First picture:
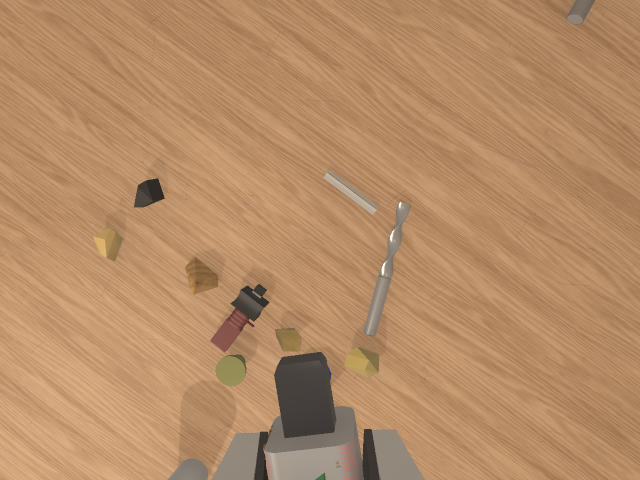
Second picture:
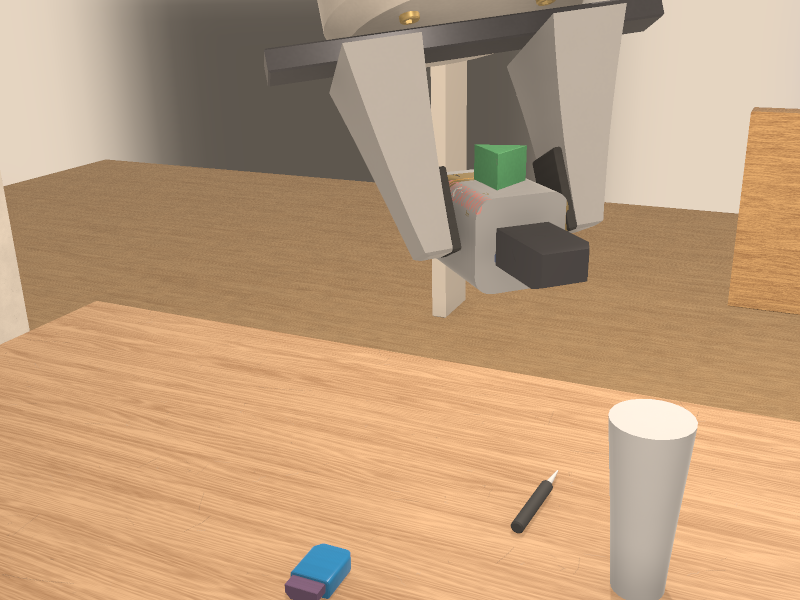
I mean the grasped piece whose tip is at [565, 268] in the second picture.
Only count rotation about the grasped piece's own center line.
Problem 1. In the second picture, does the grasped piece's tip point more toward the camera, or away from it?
toward

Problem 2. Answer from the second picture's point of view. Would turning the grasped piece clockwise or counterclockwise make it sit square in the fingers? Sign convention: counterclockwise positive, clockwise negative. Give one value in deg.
+6
